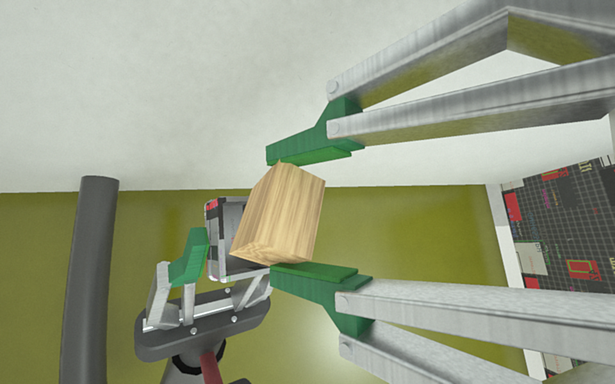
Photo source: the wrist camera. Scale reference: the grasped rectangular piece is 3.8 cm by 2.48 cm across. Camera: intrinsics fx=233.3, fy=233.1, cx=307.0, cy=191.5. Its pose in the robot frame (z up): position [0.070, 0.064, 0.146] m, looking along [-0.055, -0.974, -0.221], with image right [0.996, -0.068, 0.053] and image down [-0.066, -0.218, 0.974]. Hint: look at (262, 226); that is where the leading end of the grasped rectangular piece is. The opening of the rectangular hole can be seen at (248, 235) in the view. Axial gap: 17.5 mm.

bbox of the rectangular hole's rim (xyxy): [222, 200, 273, 276]
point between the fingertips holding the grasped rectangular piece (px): (279, 214)
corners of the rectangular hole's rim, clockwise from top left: (222, 201), (268, 200), (273, 267), (225, 276)
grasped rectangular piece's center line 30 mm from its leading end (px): (285, 212)
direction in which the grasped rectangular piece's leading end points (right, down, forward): [-0.50, 0.33, 0.80]
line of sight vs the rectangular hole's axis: 20°
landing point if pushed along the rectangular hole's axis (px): (251, 228)
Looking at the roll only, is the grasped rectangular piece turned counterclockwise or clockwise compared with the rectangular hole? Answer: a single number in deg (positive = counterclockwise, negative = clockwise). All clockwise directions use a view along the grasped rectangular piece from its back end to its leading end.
-25
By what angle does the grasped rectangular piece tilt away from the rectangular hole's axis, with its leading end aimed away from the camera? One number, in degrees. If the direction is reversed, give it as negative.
2
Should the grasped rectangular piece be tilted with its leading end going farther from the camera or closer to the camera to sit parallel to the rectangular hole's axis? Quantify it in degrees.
closer, 2°
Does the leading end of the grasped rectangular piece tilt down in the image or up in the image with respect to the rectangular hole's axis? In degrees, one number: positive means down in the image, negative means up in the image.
9
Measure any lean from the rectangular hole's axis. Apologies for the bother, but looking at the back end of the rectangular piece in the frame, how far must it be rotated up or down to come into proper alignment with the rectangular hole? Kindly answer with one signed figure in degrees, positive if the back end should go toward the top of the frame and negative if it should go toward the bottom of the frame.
-9°
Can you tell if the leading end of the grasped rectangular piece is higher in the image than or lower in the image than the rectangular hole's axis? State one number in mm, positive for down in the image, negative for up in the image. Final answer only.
-4
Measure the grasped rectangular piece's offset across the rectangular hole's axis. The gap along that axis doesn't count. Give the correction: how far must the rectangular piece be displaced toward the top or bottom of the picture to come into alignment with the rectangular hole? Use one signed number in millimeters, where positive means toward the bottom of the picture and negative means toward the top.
+4 mm
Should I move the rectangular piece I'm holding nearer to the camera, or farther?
I should move it nearer.
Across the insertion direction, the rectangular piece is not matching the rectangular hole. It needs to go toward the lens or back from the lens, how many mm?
Toward the lens, 2 mm.
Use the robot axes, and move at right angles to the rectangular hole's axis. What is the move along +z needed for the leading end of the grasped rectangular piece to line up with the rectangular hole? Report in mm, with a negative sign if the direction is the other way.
4
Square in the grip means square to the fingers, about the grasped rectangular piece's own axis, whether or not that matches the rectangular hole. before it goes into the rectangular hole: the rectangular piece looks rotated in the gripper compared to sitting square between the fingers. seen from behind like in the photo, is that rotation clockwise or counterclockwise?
clockwise
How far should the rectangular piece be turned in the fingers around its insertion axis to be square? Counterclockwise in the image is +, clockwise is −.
24°
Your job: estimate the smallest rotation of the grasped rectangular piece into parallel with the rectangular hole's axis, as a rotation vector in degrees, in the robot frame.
[7, -5, -3]
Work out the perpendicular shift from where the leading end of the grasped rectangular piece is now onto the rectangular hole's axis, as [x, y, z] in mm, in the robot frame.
[-1.3, 0.8, 4.4]
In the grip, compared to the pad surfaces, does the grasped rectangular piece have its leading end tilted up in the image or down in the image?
down
